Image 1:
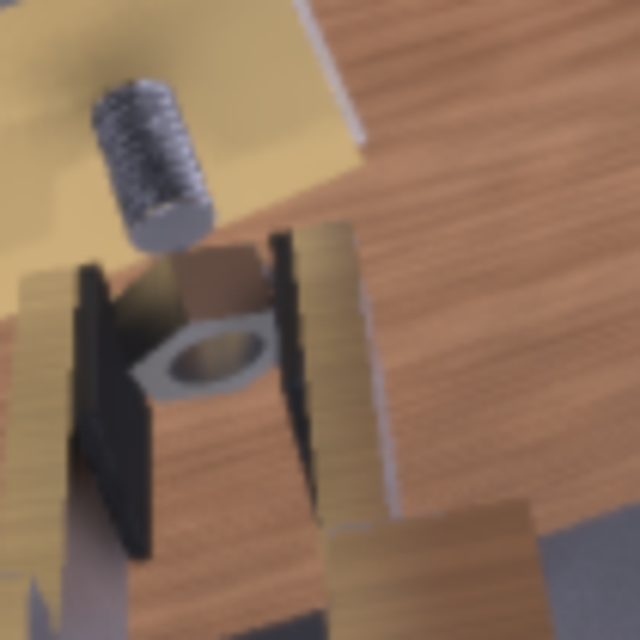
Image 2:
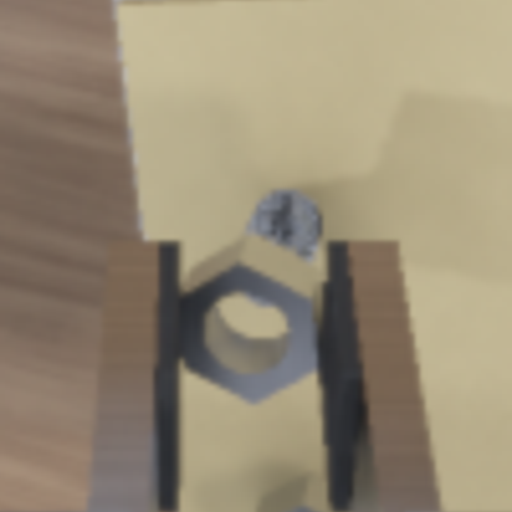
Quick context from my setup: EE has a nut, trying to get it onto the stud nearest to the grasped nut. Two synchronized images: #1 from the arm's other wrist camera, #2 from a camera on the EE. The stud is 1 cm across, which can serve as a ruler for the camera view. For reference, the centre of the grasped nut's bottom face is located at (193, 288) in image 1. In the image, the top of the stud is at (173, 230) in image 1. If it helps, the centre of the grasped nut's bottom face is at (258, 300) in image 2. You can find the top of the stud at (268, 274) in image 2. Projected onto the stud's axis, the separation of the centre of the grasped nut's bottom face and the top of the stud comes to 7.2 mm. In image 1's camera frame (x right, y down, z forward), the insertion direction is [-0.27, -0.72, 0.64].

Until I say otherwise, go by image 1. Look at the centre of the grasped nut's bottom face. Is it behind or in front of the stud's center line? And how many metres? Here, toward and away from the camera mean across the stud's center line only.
0.0000 m
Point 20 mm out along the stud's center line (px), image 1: (229, 395)
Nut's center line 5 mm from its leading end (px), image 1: (206, 329)
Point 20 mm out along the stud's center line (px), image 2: (239, 353)
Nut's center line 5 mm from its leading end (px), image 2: (251, 320)
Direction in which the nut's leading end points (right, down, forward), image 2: [0.20, -0.26, 0.94]
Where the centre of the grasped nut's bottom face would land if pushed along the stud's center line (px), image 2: (268, 274)
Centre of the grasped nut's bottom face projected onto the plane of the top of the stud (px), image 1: (173, 230)
